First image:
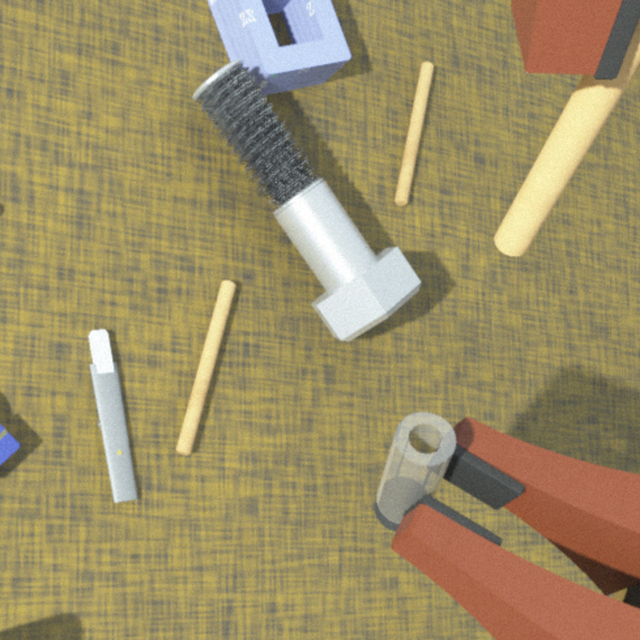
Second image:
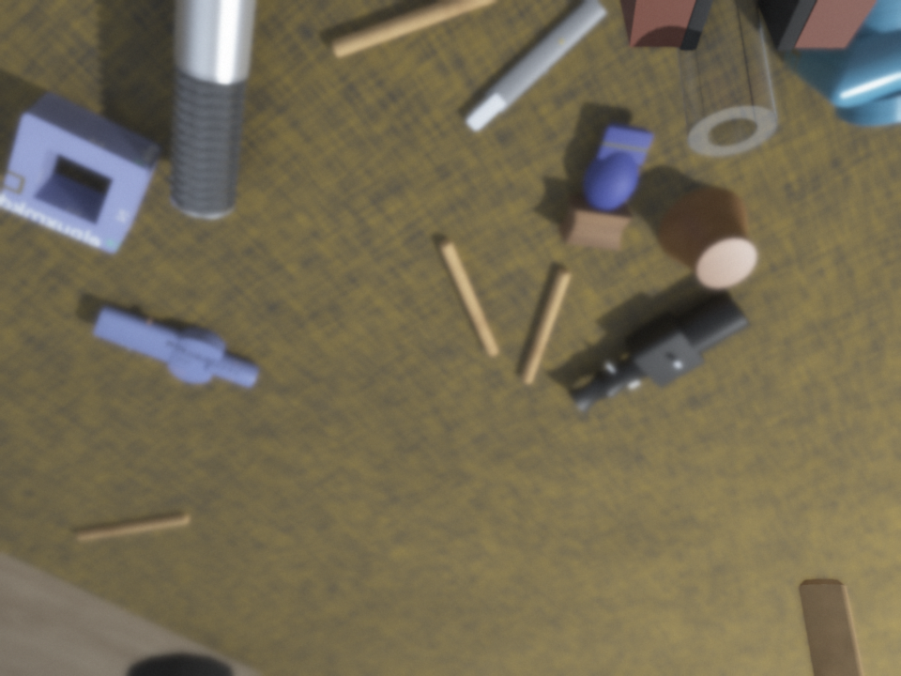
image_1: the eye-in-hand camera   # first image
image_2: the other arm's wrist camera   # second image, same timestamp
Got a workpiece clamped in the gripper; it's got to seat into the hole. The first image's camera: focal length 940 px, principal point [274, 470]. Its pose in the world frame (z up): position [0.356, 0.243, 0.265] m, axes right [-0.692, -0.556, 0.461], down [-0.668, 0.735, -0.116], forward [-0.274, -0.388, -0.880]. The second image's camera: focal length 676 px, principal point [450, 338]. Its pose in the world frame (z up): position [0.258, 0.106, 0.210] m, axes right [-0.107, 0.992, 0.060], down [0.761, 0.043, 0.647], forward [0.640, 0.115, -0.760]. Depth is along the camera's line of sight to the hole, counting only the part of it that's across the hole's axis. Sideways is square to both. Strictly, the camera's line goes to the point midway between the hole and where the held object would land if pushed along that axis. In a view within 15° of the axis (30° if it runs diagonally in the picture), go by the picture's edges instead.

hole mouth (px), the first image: [425, 438]
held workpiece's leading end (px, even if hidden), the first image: [509, 245]
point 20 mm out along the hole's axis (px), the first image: [446, 382]
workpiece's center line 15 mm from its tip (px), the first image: [556, 164]
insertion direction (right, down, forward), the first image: [-0.03, 0.45, 0.89]
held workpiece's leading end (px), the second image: [820, 579]
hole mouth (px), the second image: [731, 132]
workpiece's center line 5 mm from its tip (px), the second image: [830, 630]
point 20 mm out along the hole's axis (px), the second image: [751, 265]
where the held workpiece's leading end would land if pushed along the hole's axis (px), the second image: [749, 124]
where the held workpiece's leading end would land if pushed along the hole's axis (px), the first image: [431, 449]

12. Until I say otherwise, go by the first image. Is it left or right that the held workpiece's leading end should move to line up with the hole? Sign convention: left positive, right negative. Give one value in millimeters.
2

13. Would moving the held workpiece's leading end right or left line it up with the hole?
left

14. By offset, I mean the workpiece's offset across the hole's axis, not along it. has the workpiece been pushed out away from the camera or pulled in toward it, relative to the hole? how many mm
pulled in toward the camera, 2 mm

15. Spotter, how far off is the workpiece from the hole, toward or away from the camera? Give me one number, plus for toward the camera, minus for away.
+2 mm

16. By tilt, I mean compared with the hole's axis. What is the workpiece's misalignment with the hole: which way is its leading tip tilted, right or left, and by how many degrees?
Left, 7 degrees

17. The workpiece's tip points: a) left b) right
a
